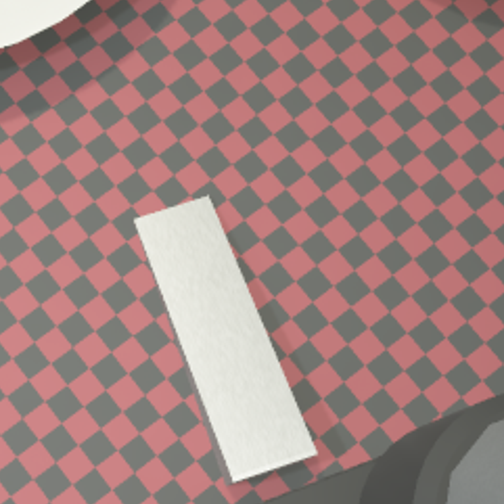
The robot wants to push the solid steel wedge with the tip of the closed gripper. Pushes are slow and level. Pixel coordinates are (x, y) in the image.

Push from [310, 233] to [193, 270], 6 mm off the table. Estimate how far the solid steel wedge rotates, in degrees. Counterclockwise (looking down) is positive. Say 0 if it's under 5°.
18
